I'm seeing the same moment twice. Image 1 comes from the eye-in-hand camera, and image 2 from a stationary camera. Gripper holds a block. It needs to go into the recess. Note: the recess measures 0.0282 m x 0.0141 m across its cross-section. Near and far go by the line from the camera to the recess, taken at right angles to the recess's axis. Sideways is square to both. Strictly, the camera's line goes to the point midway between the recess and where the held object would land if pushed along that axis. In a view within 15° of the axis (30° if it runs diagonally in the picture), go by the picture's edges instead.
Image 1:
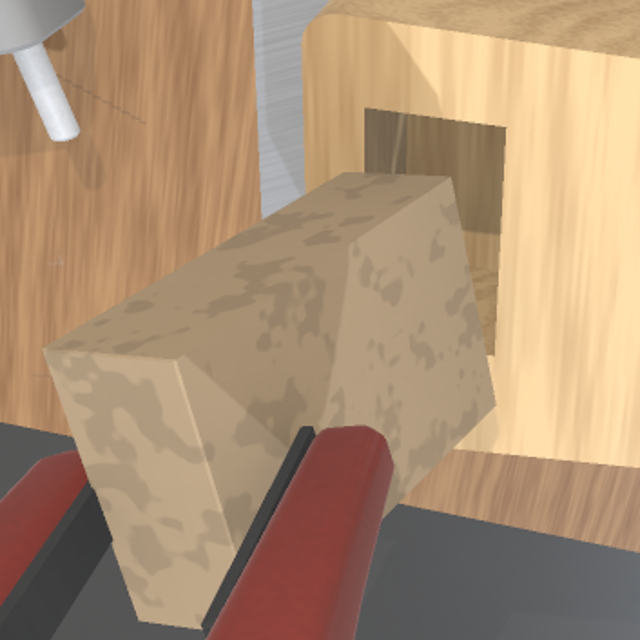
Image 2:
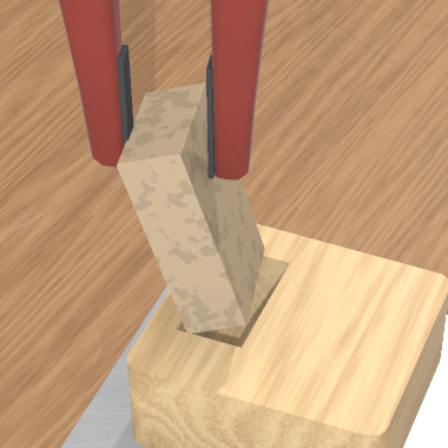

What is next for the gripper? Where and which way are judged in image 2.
Tilt the block's back end 17° right and 8° toward the camera, pivoting on its tip. Twist it 14° clockwise, as seen from its back end. Move the block 1.5 mm right and 3.6 mm away from the camera. Then slide it straight in.

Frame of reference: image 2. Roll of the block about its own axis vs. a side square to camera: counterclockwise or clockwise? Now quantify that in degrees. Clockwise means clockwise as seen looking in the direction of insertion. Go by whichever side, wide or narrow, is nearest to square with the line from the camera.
Clockwise, 21°
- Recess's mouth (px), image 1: x=433, y=238
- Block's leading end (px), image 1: x=423, y=291
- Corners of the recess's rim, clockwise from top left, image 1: x=364, y=107, x=506, y=127, x=494, y=356, x=365, y=341
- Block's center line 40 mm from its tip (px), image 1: x=159, y=496
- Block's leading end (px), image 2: x=227, y=290
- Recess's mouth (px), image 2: x=234, y=295
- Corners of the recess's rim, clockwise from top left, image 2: x=228, y=246, x=289, y=262, x=241, y=347, x=176, y=329
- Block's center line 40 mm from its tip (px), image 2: x=162, y=124
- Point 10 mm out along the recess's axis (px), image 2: x=234, y=259
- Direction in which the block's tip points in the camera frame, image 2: [0.19, 0.74, 0.64]
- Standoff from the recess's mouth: 4.7 mm
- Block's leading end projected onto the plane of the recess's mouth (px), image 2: x=227, y=307
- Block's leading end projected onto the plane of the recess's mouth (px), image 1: x=432, y=270
